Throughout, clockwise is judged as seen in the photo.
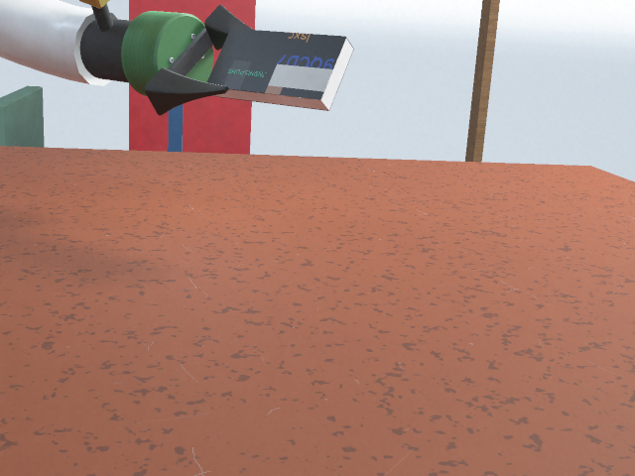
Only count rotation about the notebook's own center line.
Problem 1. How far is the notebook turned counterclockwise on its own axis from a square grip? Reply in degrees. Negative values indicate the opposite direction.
+19
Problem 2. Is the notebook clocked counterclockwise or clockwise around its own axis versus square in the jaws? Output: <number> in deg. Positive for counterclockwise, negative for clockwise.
+19
